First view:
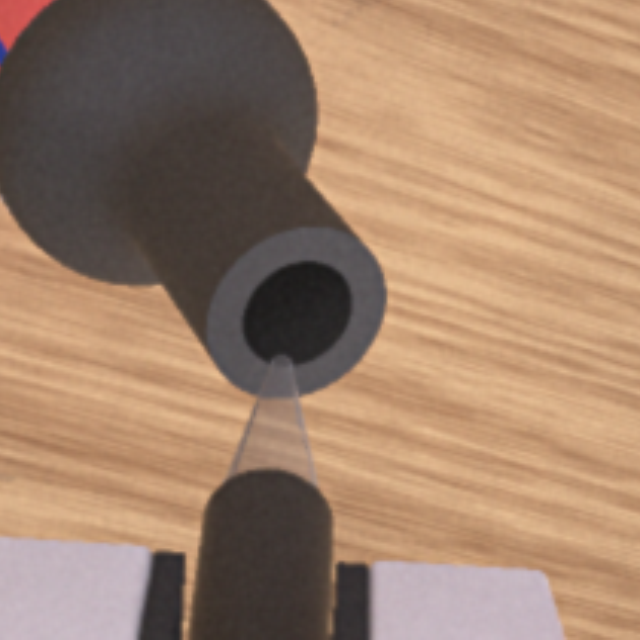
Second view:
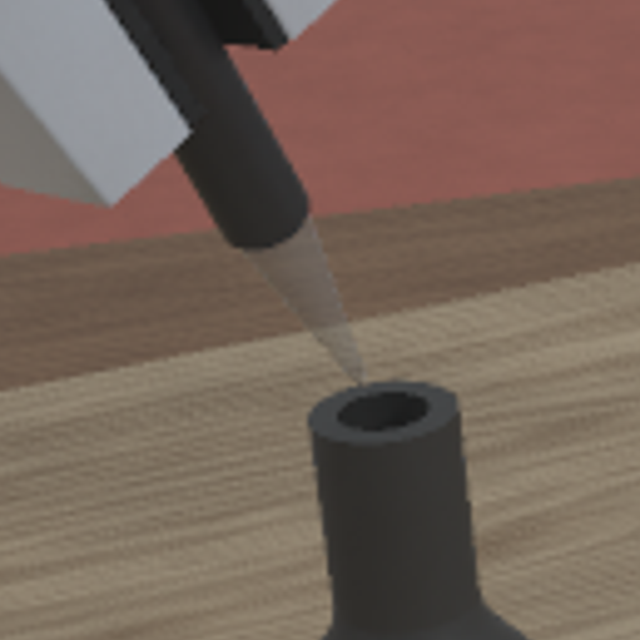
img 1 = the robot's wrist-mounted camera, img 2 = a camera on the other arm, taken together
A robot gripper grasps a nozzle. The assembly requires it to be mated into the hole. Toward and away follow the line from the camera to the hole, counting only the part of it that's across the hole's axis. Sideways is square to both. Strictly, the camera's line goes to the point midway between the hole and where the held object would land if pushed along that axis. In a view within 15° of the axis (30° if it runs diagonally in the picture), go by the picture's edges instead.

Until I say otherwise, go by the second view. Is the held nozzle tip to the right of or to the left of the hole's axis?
Left

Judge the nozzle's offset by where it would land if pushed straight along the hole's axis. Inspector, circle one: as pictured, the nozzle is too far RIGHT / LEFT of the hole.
Left

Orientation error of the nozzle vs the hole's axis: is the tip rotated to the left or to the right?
Right

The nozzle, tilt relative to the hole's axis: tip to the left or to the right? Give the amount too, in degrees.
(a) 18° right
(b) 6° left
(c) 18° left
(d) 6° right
a

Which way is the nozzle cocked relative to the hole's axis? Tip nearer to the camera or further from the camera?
Further

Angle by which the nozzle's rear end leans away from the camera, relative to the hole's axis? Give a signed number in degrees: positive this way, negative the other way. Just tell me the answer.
-15

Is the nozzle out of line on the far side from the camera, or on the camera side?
On the camera side, 2.5 mm.

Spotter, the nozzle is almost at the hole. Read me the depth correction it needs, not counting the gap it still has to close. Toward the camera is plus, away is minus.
-2.5 mm

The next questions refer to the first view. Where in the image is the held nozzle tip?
(281, 363)

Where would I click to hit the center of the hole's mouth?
(297, 314)

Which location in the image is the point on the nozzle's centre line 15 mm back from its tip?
(271, 485)

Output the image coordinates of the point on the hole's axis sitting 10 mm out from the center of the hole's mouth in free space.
(351, 385)

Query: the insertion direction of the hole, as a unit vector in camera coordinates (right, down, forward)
[-0.35, -0.33, 0.88]

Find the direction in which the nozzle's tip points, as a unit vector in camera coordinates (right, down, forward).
[0.04, -0.33, 0.94]

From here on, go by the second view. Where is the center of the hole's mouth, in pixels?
(383, 411)

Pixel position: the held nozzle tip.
(359, 378)

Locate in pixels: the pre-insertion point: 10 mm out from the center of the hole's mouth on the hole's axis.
(371, 310)

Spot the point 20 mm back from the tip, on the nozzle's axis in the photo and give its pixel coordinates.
(263, 211)

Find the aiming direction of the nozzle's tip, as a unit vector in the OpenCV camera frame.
[0.27, 0.68, 0.68]

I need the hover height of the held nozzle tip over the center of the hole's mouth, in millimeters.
4.6

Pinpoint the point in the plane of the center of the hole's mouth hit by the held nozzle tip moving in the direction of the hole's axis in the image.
(365, 425)

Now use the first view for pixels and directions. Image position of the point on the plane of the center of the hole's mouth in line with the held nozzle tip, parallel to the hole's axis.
(258, 331)

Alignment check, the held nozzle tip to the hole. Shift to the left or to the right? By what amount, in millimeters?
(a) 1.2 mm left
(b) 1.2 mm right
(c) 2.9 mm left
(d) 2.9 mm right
d

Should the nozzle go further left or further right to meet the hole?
right

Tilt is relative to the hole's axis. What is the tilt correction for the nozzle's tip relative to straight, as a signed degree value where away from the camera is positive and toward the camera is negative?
-13°
